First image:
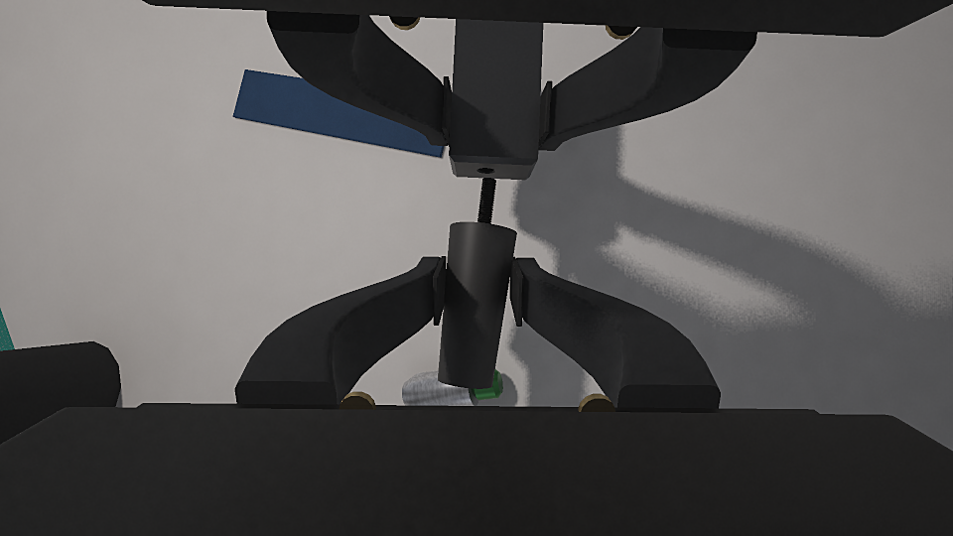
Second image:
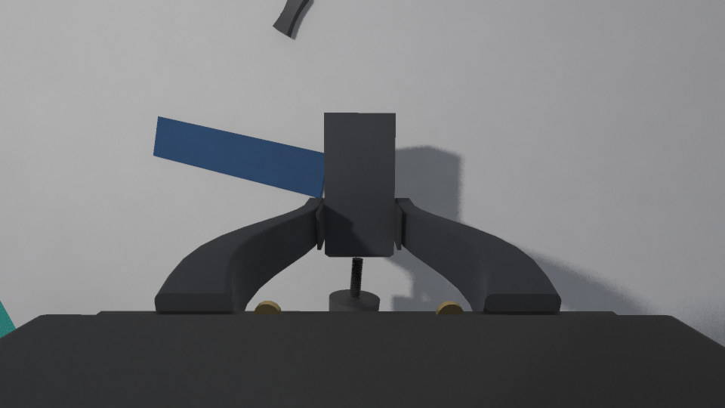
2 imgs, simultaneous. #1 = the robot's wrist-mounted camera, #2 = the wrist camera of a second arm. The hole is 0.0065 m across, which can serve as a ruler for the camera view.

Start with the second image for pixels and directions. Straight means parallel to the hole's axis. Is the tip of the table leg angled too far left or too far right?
Too far right

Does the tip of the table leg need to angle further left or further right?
Further left

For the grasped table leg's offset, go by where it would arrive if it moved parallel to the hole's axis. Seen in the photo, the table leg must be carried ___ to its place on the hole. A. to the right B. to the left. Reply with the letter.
B

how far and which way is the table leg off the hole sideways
1.5 mm right
